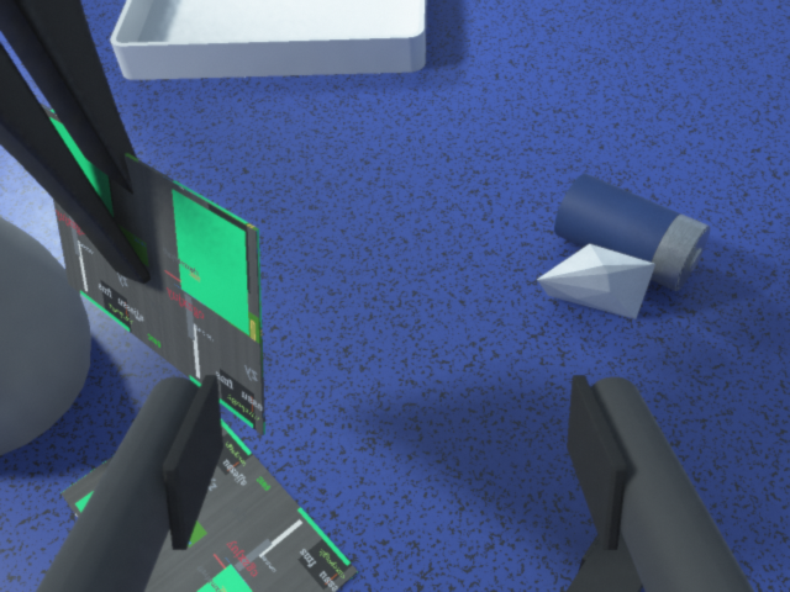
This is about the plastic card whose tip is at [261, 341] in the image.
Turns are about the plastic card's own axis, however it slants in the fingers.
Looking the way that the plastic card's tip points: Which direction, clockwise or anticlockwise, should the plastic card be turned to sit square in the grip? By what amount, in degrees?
17° clockwise
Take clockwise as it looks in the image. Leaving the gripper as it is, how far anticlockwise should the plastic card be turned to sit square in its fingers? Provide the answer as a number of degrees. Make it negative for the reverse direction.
17
